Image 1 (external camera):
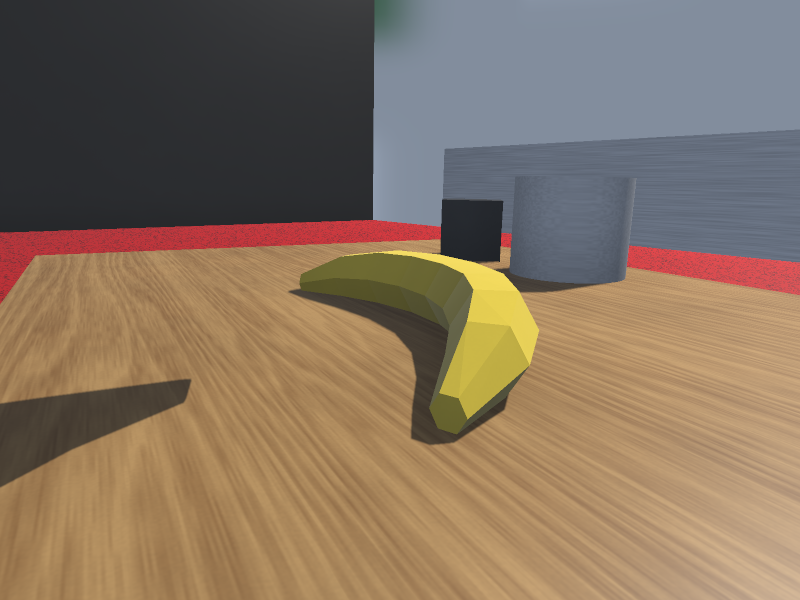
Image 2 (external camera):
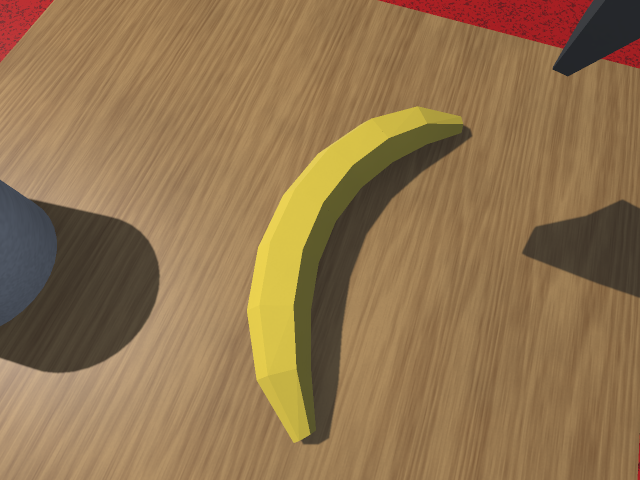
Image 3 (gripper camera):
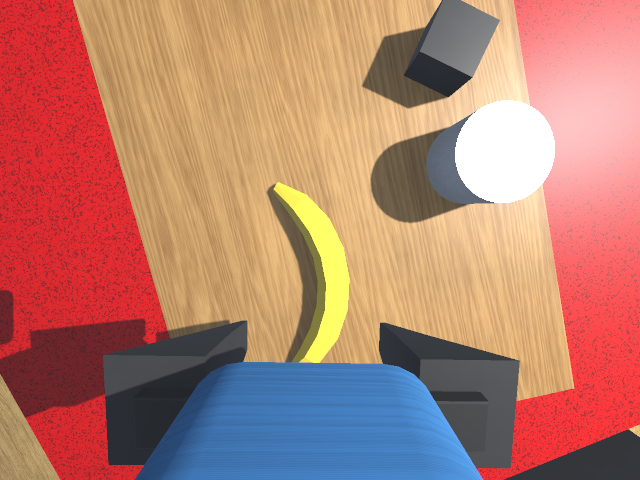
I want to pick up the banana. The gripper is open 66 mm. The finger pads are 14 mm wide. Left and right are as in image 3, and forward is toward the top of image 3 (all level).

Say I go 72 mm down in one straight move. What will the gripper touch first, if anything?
Nothing
